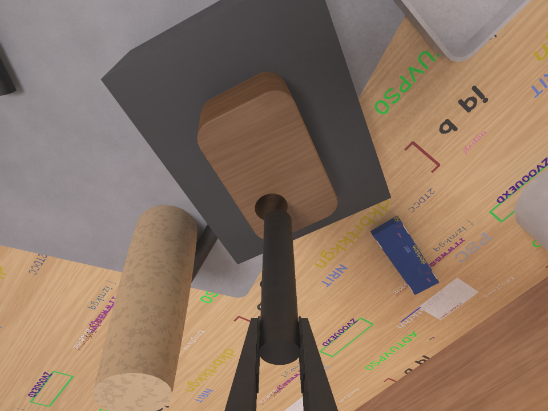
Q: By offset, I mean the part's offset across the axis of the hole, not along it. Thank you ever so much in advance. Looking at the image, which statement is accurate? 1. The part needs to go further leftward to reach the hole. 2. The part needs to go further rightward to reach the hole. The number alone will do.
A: 1

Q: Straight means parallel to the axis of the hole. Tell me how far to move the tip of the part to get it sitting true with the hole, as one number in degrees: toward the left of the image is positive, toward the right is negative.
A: 6°
